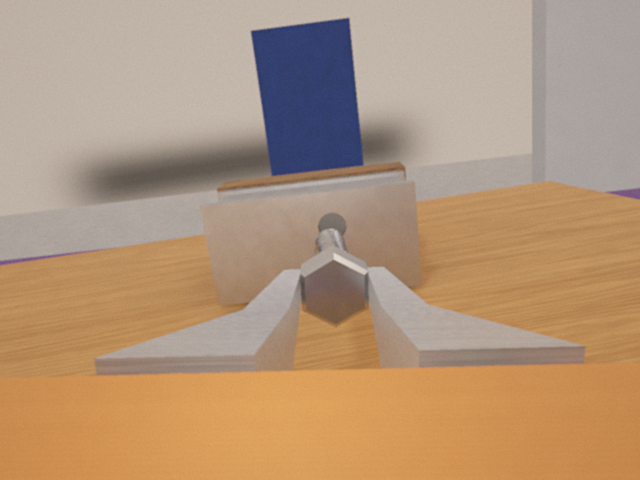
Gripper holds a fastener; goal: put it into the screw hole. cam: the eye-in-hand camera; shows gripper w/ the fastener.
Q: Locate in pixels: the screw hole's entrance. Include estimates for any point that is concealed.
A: [332, 226]

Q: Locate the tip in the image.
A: [329, 243]

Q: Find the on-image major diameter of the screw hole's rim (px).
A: 28 px

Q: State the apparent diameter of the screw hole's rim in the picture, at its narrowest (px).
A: 27 px

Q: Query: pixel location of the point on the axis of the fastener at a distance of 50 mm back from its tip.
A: [333, 281]

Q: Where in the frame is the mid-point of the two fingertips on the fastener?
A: [334, 277]

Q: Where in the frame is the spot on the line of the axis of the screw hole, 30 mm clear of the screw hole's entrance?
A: [331, 244]

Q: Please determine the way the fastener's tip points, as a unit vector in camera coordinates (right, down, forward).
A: [0.00, -0.22, 0.98]

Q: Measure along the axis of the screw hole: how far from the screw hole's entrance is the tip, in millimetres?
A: Hard to tell from nearly end-on: about 29 to 52 mm. A look from the side would help.

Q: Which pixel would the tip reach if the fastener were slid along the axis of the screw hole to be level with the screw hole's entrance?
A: [330, 221]

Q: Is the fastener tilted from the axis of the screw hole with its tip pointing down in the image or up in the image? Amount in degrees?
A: down, 3°

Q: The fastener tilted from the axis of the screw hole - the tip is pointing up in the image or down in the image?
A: down

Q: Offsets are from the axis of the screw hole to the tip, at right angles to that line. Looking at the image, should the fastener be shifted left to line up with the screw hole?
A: No

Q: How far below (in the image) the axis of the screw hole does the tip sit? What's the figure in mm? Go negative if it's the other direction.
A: -2.3

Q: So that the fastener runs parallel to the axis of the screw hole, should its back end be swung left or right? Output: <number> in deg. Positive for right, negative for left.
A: -2
